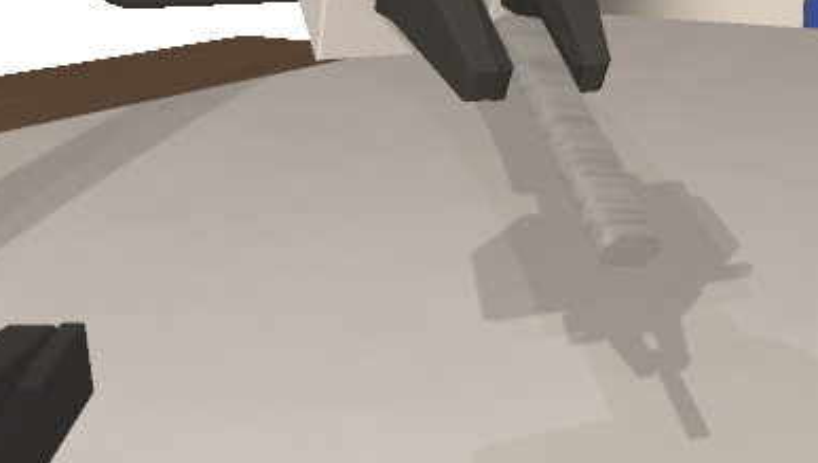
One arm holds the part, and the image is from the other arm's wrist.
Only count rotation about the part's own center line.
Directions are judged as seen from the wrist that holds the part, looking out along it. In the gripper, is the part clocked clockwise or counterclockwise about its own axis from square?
counterclockwise
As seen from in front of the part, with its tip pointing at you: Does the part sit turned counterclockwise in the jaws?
no
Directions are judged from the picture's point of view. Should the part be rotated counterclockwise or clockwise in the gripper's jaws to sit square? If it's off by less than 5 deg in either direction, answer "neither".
counterclockwise
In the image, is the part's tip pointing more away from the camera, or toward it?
toward
